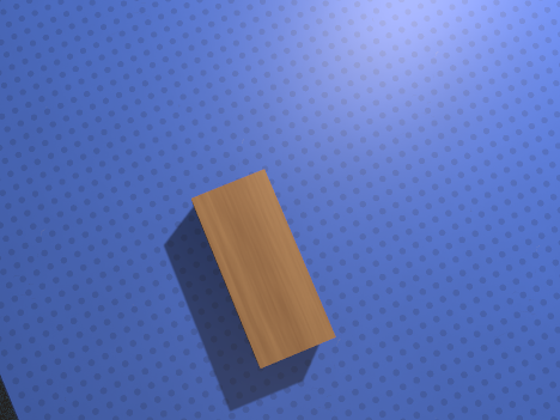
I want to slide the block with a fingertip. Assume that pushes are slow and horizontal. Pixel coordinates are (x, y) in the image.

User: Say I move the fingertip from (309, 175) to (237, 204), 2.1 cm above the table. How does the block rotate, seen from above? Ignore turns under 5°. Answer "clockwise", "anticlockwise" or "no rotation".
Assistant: anticlockwise
